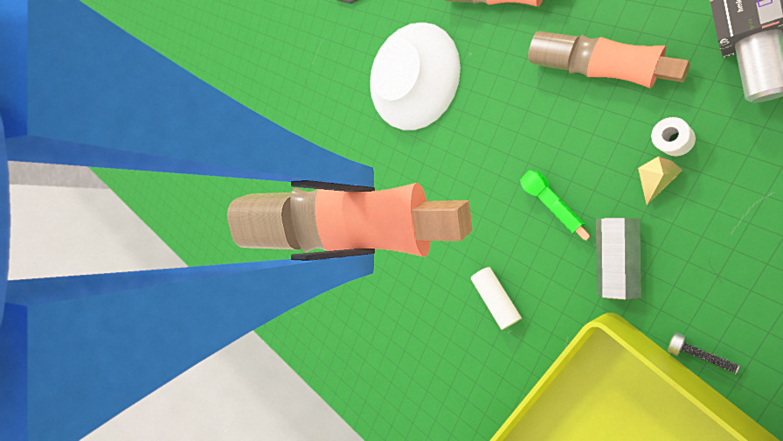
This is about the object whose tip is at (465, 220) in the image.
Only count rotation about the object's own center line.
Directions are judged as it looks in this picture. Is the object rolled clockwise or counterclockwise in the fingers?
Counterclockwise

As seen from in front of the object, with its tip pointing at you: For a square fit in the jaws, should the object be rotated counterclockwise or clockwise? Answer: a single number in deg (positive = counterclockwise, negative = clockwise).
-17
